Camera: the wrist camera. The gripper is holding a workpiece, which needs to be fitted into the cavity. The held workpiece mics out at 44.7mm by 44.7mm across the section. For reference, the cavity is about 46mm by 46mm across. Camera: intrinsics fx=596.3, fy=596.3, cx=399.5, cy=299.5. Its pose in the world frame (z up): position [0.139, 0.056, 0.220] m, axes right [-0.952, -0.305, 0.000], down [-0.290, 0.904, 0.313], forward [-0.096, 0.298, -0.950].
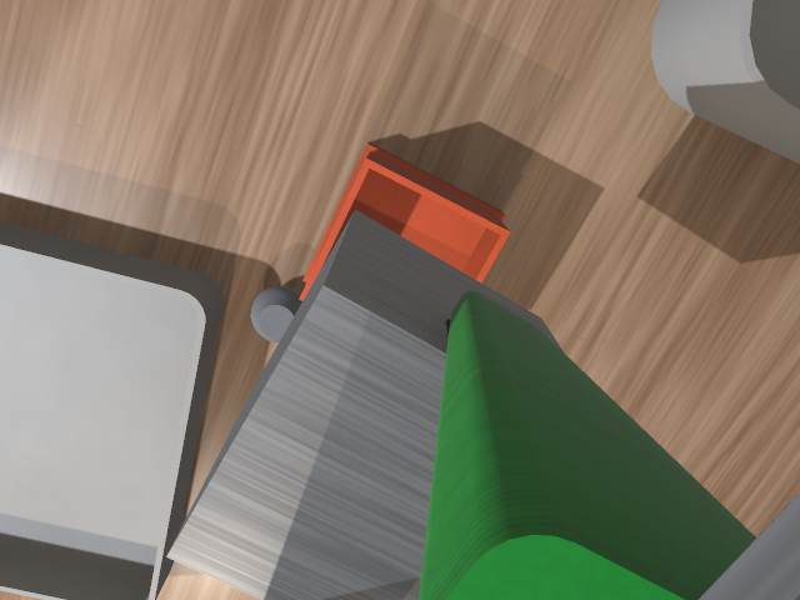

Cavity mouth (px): (402, 266)
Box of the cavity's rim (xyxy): [307, 168, 501, 355]
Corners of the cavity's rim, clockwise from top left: (369, 168), (501, 235), (433, 355), (307, 296)
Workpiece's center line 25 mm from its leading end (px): (394, 410)
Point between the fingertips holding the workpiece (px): (400, 461)
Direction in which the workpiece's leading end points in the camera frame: [0.00, -0.31, 0.95]
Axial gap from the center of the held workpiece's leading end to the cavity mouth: 0.0674 m
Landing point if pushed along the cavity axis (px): (396, 269)

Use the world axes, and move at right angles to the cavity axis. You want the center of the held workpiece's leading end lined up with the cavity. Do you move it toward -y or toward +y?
-y

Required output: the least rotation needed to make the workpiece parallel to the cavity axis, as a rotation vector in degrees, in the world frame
[0, 0, 0]

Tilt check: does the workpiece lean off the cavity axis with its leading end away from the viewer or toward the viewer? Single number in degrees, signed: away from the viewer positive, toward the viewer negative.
0

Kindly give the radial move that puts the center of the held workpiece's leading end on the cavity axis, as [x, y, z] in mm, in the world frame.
[-1.5, -1.5, 0.0]

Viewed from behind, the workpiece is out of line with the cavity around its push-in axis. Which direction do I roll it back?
Counterclockwise

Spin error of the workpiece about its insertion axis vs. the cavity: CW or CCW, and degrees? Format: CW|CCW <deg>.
CW 4

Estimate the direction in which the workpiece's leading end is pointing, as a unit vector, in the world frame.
[0.00, 0.00, -1.00]

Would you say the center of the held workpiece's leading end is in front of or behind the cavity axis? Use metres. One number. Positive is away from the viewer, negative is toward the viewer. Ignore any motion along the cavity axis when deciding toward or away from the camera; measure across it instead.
+0.0009

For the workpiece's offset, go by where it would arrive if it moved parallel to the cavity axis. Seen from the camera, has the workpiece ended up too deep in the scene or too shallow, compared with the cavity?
Too deep
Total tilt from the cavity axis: 0°
